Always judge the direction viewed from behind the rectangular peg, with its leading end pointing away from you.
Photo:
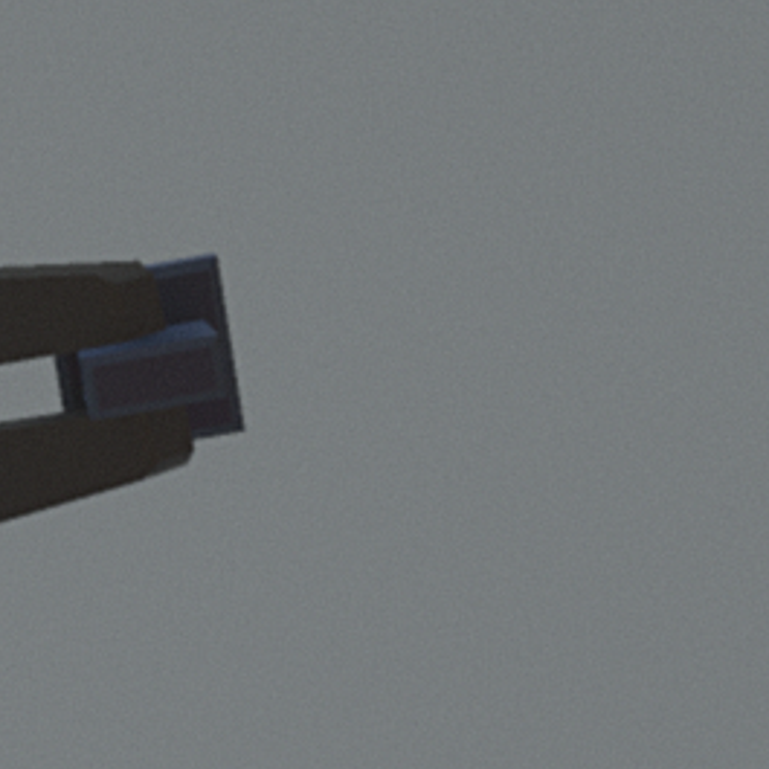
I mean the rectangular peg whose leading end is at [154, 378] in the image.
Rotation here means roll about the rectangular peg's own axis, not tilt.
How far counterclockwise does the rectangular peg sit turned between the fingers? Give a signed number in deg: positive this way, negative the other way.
4
